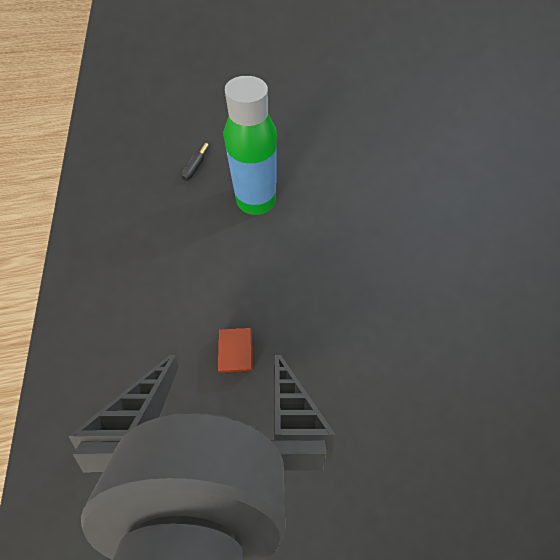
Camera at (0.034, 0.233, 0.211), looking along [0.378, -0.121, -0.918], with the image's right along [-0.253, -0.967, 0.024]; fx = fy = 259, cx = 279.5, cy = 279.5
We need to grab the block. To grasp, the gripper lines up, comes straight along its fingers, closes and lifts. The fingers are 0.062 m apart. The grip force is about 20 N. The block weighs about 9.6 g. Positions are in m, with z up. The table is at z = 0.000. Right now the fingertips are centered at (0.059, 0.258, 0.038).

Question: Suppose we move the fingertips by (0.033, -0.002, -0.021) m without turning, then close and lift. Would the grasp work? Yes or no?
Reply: No
